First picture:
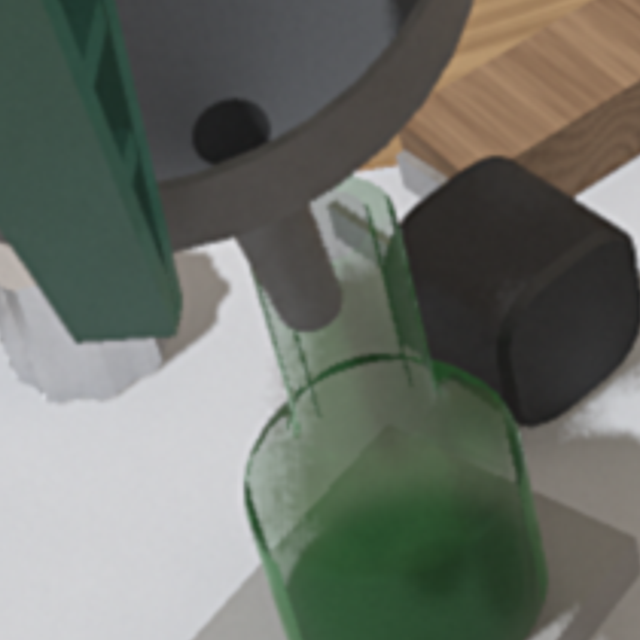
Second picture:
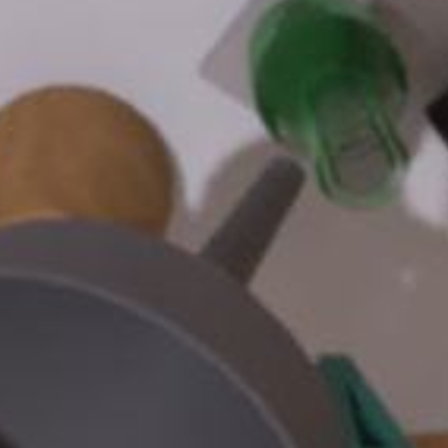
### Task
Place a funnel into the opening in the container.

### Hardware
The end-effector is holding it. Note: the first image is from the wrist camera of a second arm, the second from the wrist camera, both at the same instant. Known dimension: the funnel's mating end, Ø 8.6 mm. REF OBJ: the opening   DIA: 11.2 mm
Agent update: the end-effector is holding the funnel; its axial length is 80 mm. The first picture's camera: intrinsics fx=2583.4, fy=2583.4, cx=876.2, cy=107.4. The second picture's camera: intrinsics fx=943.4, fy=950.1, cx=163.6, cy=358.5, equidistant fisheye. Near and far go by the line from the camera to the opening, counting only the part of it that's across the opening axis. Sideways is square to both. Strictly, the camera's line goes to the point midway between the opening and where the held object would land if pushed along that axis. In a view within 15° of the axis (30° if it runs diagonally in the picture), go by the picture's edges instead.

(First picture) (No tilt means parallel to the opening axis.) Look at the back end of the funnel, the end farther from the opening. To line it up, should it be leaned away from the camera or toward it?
Away
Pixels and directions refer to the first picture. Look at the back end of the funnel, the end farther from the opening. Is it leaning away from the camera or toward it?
Toward it
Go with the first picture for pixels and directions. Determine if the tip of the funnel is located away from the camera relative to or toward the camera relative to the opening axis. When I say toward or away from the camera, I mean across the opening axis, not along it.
toward
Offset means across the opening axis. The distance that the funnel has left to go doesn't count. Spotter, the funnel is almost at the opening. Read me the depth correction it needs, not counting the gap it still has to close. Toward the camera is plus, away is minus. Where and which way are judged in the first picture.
-13.3 mm
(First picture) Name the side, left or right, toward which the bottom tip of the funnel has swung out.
right
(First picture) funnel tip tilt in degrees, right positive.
4
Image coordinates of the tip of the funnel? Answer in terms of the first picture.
(309, 301)
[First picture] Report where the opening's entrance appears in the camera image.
(319, 227)
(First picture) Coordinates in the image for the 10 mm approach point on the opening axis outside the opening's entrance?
(301, 160)
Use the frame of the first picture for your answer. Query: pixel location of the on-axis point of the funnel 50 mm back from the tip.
(203, 72)
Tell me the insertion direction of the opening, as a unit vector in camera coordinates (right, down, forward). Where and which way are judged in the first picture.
[0.04, 0.73, 0.68]
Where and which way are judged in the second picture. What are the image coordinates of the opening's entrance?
(363, 167)
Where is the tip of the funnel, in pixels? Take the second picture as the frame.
(285, 175)
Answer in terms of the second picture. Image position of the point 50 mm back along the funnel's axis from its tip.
(178, 337)
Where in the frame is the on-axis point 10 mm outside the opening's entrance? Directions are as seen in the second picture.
(373, 192)
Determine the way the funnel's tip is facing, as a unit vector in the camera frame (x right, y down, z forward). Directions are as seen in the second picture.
[0.37, -0.55, 0.75]
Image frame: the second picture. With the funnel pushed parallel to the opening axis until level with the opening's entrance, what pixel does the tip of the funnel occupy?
(284, 168)
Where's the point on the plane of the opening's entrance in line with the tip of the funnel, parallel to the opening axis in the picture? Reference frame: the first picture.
(314, 320)
